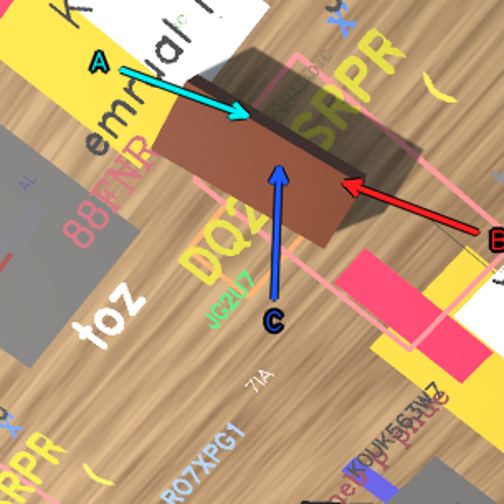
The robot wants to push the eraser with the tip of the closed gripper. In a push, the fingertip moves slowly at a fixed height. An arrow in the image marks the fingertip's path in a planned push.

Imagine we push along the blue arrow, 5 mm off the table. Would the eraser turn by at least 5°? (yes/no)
yes
